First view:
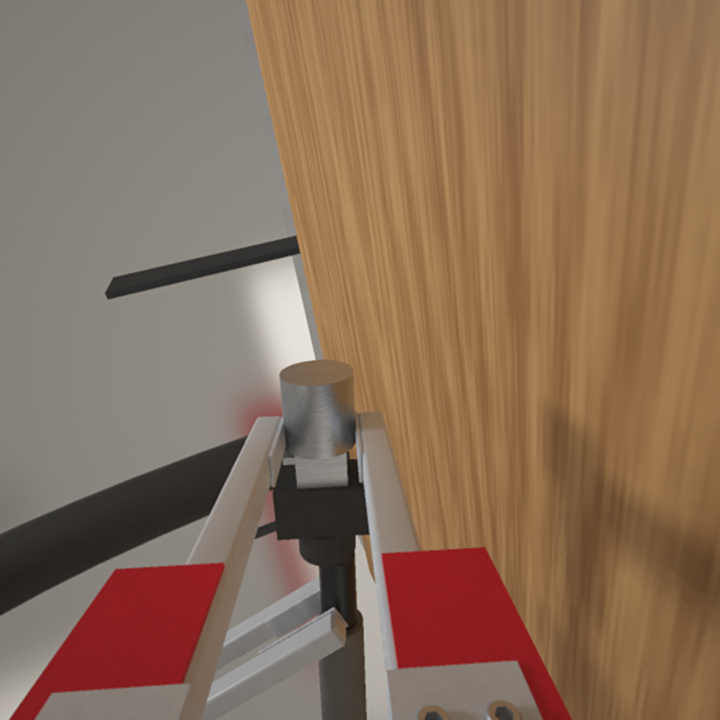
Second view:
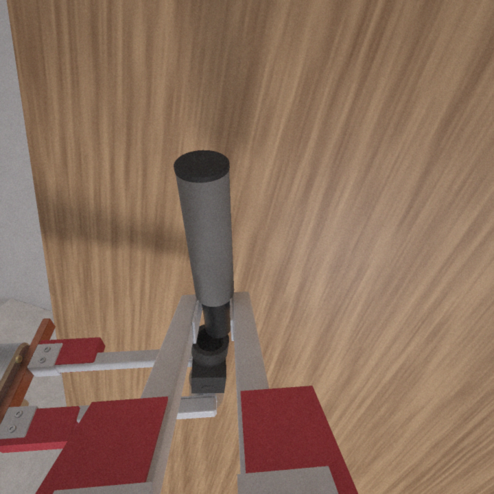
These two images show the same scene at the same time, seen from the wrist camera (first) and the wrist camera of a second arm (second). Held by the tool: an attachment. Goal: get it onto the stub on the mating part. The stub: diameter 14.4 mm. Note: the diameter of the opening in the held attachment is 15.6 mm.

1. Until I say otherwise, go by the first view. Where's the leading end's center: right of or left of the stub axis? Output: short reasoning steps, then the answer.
Leading end at (327, 546), stub at (336, 554)
Gap along the axis ≈ 6.9 mm
Pushed straight on, it lands at (328, 562)
Its miss has a component of 8.4 px left
Scale that way ≈ 2.64 px/mm
Offset = 8.4 / 2.64 = 3.2 mm
Final answer: Left

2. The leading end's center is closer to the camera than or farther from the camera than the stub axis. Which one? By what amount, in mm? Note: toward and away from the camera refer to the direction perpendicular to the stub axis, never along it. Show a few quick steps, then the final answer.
The first view: leading end at (327, 546), stub at (336, 554)
The second view: leading end at (210, 338), stub at (218, 326)
Let g be the gap along the axis, d the offset away from the first view's camera, and s the offset to the right in the first view
s ≈ -3.2 mm
In the first view it looks 2.9 mm out along the axis: 0.82 g + 0.57 d + 0.01 s = 2.9
In the second view it looks -5.1 mm across the axis (right is positive): 0.99 d + 0.13 s = -5.1
Solving: g = 6.9 mm, d = -4.7 mm
Final answer: Closer, 4.7 mm

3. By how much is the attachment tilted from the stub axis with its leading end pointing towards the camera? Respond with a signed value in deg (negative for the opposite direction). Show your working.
Leading end at (327, 546)
50 mm back along its center line: (320, 425)
If it were straight, that would be at (321, 418)
The difference has a component of 5.6 px closer to the camera
At about 1.0 px/mm, that's 5.6 / 1.0 = 5.6 mm
Its rear end leans asin(5.6 / 50) = 6° that way, so its leading end points farther from the camera
Final answer: -6

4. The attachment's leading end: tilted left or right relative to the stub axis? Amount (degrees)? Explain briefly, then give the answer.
Leading end at (327, 546)
50 mm back along its center line: (320, 425)
If it were straight, that would be at (321, 418)
The difference has a component of 1.3 px left
At about 2.93 px/mm, that's 1.3 / 2.93 = 0.4 mm
Its rear end leans asin(0.4 / 50) = 0° that way
Final answer: 0°

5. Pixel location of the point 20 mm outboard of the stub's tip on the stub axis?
(334, 506)

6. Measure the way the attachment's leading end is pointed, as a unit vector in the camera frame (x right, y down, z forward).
[0.03, 0.95, 0.32]

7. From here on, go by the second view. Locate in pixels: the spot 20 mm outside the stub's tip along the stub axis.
(220, 346)

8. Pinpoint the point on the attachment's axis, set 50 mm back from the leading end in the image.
(207, 381)

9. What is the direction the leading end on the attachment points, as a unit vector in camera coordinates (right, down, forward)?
[0.11, -0.75, -0.65]

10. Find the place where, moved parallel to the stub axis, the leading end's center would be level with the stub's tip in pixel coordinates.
(209, 331)

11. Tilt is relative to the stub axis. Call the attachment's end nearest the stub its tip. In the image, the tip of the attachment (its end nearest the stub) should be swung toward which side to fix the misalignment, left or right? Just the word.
left

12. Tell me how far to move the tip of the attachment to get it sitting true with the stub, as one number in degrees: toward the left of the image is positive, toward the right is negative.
6°
